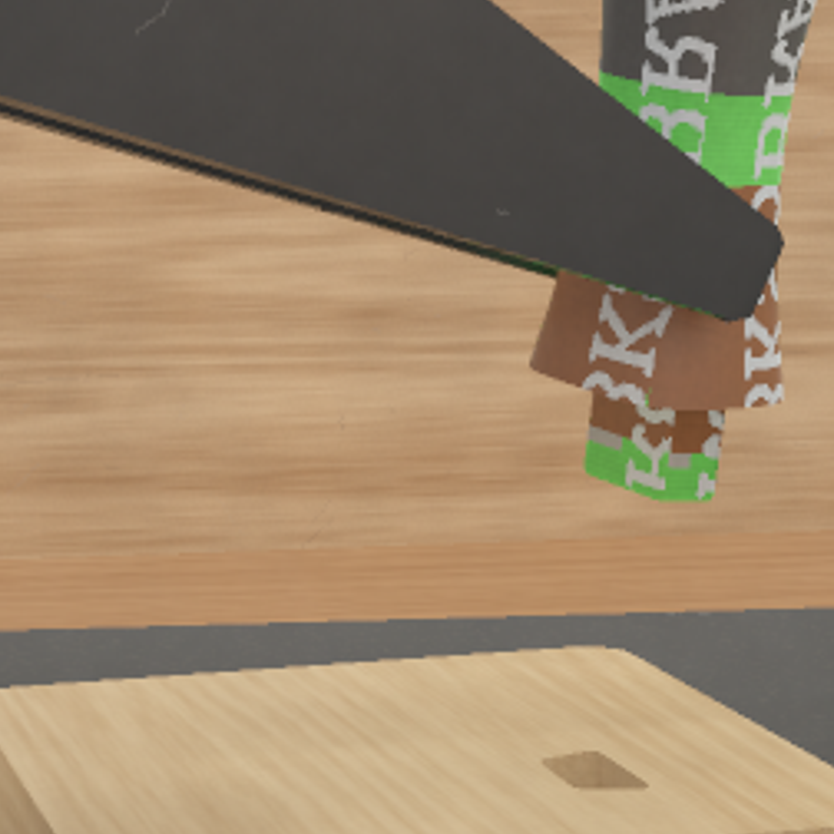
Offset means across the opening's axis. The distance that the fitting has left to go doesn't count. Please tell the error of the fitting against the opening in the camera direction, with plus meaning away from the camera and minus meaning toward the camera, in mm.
+10 mm
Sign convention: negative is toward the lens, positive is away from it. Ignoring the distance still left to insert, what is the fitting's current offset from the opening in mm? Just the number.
10
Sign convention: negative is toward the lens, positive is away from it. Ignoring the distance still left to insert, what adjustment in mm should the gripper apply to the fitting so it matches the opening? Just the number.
-10
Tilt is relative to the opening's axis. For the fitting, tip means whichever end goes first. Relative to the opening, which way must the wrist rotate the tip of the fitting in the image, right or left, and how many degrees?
Right, 8 degrees
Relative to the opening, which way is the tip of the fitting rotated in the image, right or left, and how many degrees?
Left, 8 degrees
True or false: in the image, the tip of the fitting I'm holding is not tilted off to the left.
False
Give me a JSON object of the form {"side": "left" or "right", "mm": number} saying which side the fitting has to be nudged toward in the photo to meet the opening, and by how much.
{"side": "left", "mm": 5}
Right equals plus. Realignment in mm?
-5 mm
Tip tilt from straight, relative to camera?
5° away from the camera.
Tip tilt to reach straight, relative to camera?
5° toward the camera.
